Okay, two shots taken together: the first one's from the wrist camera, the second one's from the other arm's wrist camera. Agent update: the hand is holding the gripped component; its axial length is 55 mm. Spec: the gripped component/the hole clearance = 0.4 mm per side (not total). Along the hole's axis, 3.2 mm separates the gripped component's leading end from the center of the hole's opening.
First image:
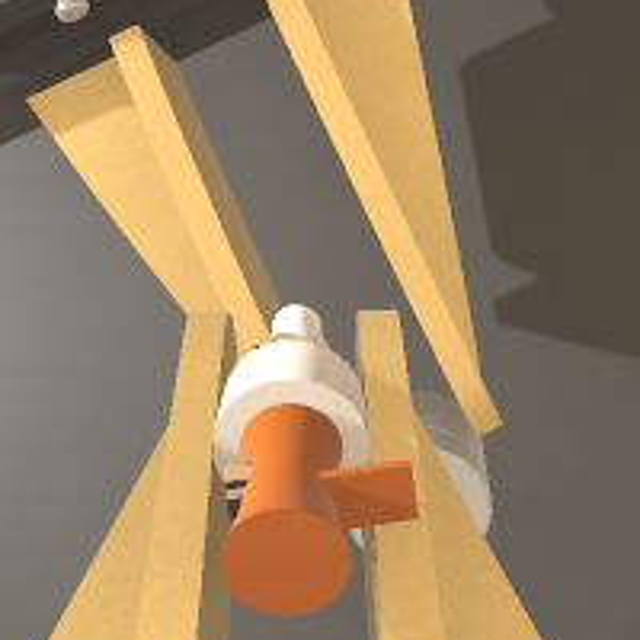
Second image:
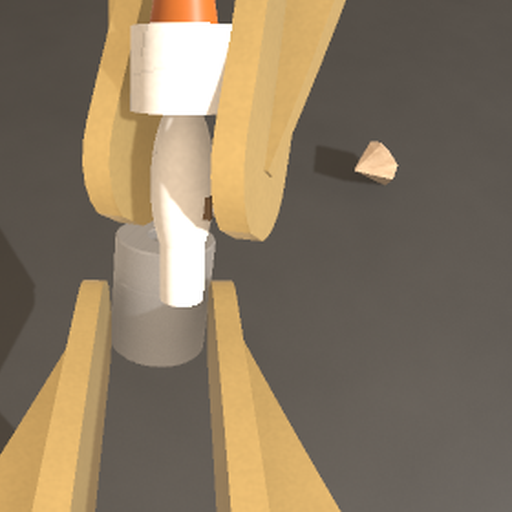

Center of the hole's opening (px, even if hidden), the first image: (419, 513)
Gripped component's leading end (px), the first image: (297, 327)
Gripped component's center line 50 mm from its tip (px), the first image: (287, 529)
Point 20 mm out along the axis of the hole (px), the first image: (418, 588)
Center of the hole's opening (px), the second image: (165, 235)
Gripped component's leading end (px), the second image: (181, 298)
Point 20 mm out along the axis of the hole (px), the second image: (174, 130)
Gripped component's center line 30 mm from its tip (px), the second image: (183, 72)
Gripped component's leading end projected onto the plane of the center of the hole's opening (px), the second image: (179, 318)
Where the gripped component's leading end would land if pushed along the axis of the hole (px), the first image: (300, 320)
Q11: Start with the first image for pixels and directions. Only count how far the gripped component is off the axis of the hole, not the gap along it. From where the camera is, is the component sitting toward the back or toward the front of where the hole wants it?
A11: front
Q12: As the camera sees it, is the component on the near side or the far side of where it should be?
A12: the near side
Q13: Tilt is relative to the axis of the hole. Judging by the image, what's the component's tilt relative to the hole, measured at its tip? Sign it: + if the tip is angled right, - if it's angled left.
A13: -6°
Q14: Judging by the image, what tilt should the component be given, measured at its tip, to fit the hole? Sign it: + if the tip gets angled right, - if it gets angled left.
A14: 6°
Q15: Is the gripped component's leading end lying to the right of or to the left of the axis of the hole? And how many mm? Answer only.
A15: Left, 18.5 mm
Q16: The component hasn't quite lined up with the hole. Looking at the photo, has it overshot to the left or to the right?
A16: It has overshot to the left.
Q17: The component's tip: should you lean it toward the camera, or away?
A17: away
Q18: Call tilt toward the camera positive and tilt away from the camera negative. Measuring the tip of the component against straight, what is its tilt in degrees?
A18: +2°
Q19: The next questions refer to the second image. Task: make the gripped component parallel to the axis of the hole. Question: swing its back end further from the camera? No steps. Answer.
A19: No
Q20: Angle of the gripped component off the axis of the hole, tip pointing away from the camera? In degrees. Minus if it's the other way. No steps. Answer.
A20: -5
